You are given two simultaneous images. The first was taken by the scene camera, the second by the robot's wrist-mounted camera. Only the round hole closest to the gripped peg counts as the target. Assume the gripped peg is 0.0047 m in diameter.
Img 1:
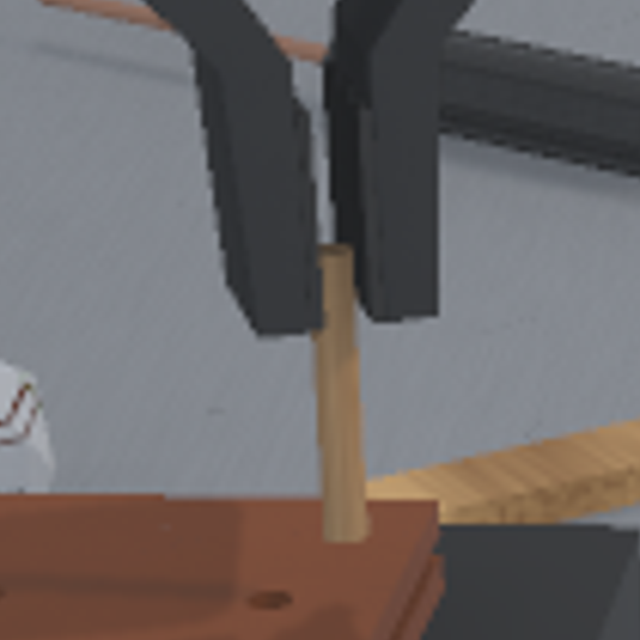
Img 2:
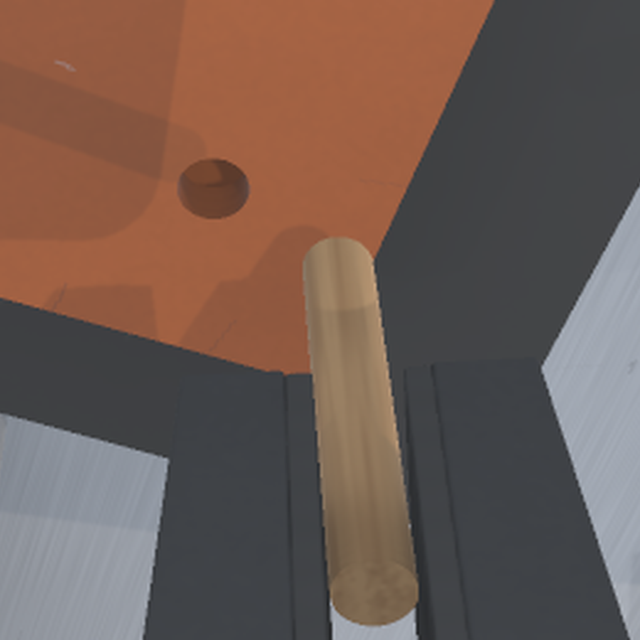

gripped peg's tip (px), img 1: [345, 535]
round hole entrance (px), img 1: [270, 600]
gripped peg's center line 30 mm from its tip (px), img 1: [330, 259]
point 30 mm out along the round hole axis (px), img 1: [250, 330]
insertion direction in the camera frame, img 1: [0.06, 0.94, 0.33]
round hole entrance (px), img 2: [213, 189]
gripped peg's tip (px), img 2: [337, 266]
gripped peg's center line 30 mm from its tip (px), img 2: [372, 580]
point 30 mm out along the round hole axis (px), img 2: [208, 483]
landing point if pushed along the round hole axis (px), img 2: [333, 208]
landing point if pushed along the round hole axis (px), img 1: [350, 597]
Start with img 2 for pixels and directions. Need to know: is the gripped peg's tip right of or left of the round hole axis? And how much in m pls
right, 0.0082 m
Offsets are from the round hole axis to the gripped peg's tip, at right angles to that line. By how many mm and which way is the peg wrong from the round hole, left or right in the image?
8.2 mm right
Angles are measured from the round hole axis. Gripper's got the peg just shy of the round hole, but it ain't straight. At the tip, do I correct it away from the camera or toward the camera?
Toward
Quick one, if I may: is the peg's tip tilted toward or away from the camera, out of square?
Away
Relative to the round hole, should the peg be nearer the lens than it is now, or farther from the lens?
Nearer
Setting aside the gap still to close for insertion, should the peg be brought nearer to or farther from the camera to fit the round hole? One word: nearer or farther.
nearer
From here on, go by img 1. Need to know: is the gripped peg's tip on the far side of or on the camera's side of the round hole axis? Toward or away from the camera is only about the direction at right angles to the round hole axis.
camera's side
